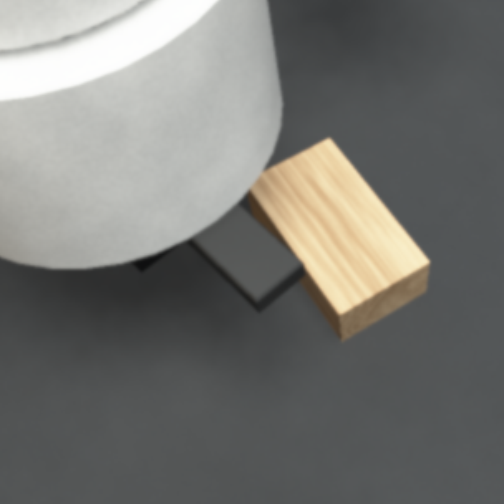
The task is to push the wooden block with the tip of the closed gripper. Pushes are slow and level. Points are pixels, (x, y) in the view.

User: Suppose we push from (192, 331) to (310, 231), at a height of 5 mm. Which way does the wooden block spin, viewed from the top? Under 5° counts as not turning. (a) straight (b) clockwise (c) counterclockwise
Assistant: b
